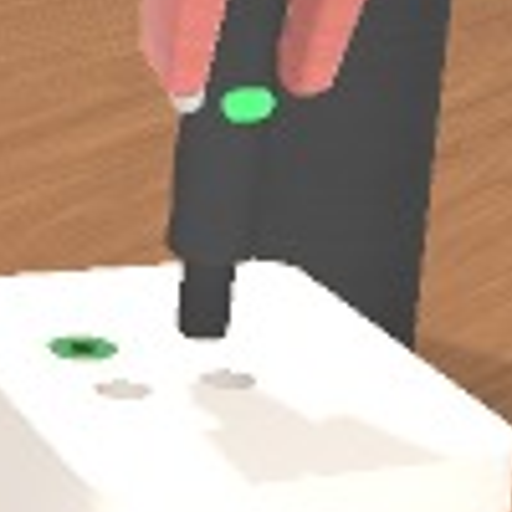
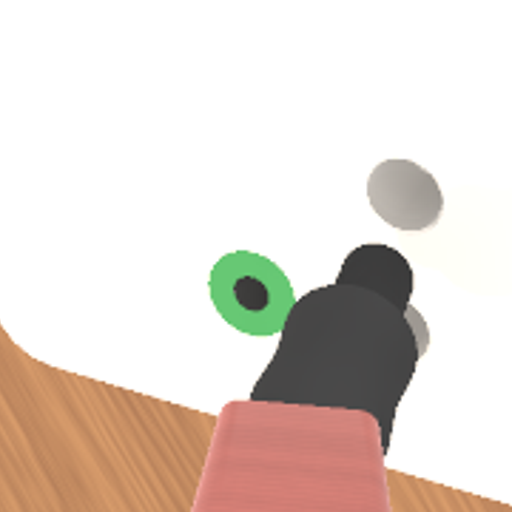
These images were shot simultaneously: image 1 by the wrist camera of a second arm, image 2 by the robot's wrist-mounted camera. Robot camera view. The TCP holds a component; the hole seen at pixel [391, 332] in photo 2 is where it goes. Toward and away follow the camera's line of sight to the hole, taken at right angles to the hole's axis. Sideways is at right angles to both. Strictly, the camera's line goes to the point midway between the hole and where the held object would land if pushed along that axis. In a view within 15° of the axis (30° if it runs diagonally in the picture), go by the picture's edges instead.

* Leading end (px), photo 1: (201, 330)
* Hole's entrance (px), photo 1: (123, 388)
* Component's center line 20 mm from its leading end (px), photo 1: (218, 184)
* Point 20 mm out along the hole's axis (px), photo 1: (130, 237)
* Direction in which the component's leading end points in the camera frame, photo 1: [-0.16, 0.86, 0.49]
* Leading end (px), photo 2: (378, 274)
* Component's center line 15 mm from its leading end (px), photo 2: (341, 366)
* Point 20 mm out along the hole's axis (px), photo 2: (318, 449)
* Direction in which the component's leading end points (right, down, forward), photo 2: [0.29, -0.27, 0.92]
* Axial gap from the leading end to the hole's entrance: 7 mm
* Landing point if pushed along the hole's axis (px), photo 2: (403, 238)
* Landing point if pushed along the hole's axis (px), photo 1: (198, 381)
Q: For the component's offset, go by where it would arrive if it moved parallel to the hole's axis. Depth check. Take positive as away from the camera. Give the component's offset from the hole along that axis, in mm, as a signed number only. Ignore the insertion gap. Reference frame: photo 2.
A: -9
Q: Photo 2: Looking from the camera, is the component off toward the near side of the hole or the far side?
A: Near side
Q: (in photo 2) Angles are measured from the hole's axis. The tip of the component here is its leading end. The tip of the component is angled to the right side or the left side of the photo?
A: It is angled to the left side.
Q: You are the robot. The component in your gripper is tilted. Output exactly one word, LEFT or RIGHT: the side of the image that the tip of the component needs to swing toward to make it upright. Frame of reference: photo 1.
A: RIGHT
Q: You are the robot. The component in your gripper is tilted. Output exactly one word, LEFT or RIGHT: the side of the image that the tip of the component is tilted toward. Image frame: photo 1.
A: LEFT
